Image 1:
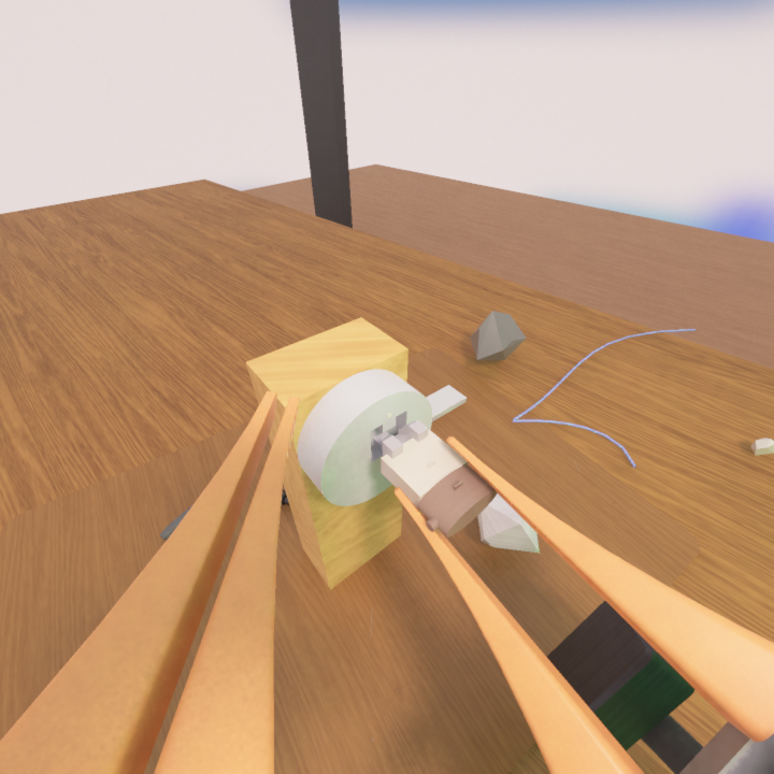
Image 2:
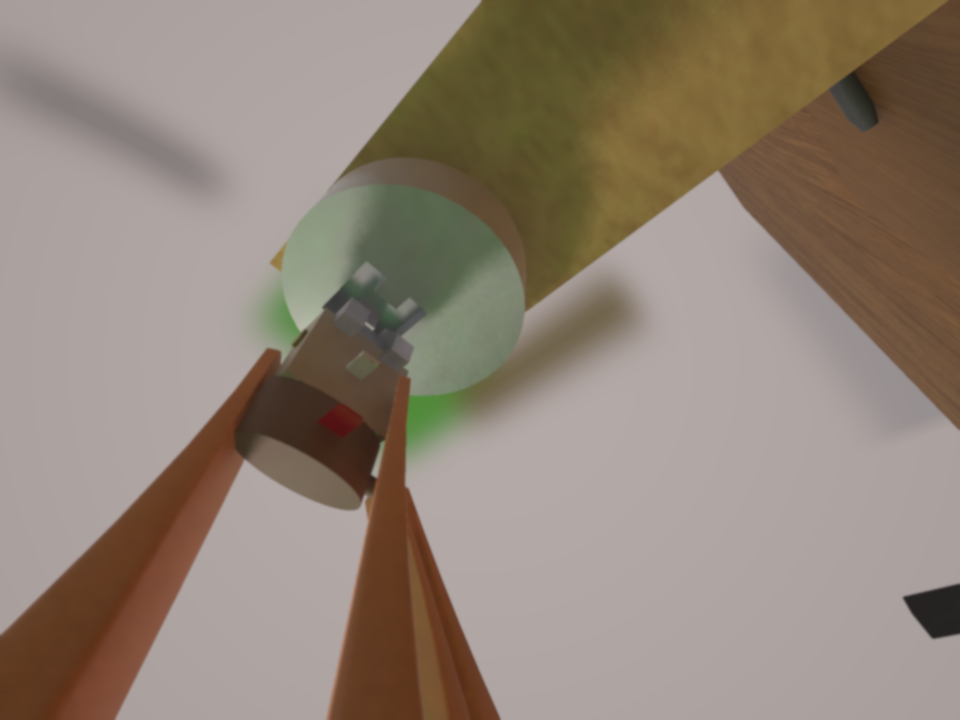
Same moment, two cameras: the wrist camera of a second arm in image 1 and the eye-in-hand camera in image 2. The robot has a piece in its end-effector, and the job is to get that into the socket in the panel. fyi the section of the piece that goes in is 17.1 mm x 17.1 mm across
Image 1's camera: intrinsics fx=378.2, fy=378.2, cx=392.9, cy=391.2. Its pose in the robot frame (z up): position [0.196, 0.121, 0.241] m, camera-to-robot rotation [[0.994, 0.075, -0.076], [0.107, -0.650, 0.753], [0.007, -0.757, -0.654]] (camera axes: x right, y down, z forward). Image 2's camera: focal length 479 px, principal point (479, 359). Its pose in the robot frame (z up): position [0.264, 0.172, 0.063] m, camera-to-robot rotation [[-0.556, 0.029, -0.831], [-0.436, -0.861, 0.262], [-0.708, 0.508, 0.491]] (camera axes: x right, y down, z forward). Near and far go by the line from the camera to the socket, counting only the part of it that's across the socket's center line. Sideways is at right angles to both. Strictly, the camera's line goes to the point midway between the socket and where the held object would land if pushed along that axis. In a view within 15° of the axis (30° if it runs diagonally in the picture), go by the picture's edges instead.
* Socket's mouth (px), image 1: (389, 436)
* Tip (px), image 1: (393, 440)
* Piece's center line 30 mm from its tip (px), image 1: (451, 492)
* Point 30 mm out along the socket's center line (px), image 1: (442, 486)
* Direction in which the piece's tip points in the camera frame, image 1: [-0.64, -0.51, 0.58]
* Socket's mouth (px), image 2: (374, 310)
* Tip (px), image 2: (365, 333)
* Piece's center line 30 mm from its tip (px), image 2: (319, 429)
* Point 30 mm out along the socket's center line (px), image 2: (331, 398)
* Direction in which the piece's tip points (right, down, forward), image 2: [0.09, -0.62, 0.78]
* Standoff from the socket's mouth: 4.8 mm
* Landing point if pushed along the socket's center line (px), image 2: (371, 322)
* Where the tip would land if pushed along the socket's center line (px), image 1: (386, 432)

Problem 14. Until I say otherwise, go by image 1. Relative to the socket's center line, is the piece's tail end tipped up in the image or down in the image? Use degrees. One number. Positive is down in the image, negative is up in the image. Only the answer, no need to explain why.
0

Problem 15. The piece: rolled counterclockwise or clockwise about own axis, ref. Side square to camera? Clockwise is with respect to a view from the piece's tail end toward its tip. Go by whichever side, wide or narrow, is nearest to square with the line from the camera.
Clockwise

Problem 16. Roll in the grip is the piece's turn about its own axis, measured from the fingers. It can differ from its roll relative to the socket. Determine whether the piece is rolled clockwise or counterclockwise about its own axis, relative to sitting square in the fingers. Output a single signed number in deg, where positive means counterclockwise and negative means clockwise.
-29

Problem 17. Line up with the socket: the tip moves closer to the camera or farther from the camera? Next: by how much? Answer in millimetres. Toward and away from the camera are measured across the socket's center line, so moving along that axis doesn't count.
Farther, 3.5 mm

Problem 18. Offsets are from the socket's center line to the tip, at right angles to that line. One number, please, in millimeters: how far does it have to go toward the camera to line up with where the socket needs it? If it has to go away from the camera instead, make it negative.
-3.5 mm
